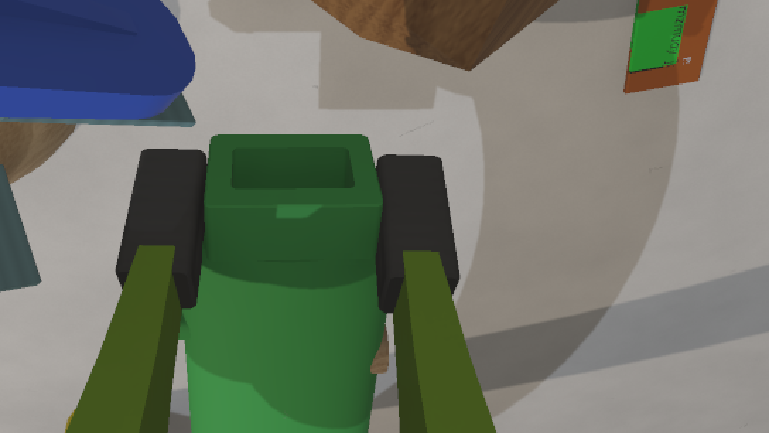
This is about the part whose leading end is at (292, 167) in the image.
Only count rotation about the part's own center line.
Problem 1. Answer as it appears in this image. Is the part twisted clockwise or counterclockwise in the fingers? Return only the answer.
counterclockwise
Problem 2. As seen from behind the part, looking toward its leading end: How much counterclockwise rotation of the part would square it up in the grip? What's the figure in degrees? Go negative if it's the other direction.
+4
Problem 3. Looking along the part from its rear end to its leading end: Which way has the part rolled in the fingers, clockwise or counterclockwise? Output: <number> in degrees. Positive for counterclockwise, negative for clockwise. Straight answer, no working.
-4
